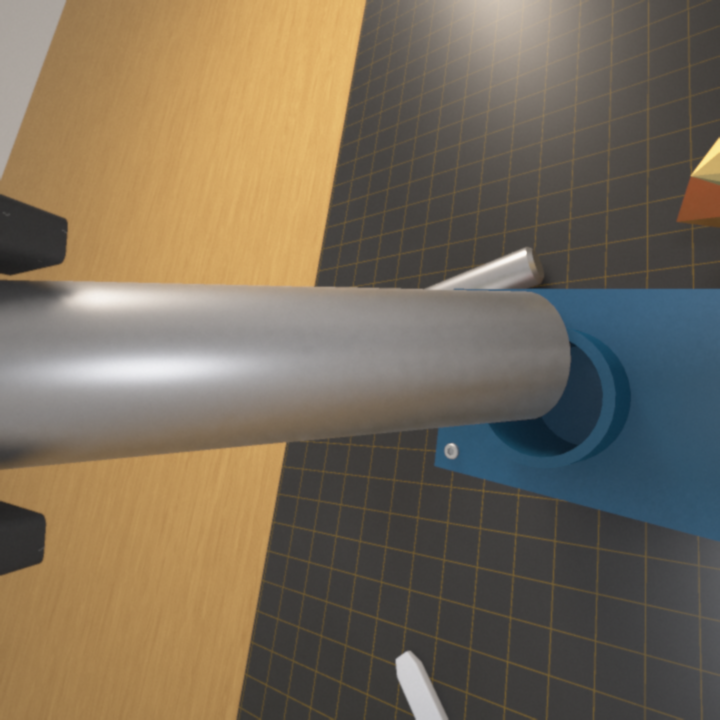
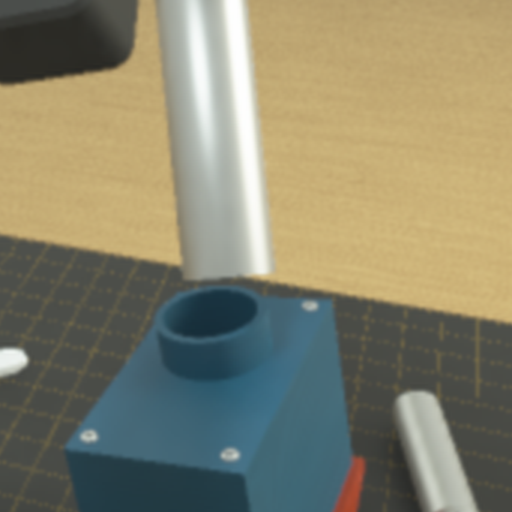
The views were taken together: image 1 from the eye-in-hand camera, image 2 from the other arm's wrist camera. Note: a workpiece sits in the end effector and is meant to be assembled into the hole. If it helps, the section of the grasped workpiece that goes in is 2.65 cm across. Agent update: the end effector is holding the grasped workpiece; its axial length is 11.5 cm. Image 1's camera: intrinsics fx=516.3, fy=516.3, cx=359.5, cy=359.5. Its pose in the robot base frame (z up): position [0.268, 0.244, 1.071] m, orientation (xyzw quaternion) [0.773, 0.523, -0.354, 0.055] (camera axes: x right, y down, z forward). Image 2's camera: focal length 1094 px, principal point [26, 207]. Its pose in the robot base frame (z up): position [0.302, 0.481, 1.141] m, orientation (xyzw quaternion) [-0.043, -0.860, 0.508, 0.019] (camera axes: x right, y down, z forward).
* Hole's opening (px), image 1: [537, 394]
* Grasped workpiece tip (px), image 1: [522, 355]
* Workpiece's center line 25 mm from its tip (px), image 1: [416, 359]
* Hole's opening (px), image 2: [209, 312]
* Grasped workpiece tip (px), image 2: [229, 276]
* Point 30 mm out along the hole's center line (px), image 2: [193, 221]
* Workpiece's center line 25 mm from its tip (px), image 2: [220, 189]
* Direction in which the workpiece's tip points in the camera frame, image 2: [0.09, 0.99, -0.07]
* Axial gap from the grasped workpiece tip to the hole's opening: 13.2 mm
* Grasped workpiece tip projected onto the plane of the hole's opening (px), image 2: [235, 316]
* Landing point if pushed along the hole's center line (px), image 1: [545, 359]
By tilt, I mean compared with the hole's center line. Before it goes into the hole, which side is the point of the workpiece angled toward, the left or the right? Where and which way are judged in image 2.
It's angled toward the left.
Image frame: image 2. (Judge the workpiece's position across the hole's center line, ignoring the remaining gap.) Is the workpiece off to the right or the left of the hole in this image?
The right
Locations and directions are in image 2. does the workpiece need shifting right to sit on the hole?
no
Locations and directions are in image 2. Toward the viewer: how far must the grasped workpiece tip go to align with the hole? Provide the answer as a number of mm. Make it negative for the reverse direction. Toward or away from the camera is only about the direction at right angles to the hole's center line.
-4.4
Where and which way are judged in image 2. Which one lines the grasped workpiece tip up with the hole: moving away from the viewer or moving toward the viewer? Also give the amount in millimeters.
Away, 4.4 mm
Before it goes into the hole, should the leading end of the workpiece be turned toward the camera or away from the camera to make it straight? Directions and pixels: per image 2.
away
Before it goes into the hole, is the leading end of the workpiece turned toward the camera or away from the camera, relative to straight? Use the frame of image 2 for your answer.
toward
